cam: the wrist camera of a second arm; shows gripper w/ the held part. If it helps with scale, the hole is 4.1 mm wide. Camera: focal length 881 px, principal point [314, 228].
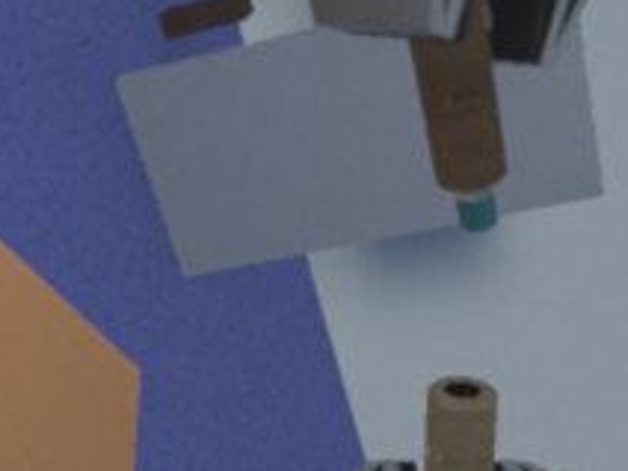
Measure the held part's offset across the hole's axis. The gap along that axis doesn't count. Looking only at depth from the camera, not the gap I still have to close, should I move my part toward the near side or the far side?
Toward the far side.
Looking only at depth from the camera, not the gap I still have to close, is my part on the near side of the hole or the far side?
It's on the near side.
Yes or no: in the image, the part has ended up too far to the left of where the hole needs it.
No
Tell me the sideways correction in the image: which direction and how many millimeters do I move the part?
Left, 0.8 mm
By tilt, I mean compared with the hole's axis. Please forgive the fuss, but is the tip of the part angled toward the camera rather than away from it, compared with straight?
No
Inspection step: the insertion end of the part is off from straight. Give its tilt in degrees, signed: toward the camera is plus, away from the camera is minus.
-18.1°
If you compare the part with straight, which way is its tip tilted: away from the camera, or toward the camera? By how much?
Away from the camera, 18.1 degrees
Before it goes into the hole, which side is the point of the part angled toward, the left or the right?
It's angled toward the right.
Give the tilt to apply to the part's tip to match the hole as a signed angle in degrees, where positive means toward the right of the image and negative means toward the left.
-10.5°
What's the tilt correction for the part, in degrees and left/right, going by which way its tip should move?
10.5° left
